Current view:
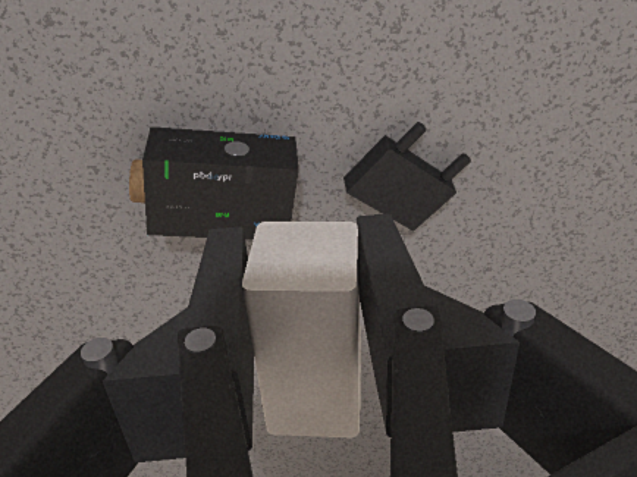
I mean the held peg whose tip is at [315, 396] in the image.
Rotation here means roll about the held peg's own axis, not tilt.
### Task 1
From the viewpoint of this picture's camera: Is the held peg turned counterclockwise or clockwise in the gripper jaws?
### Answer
clockwise
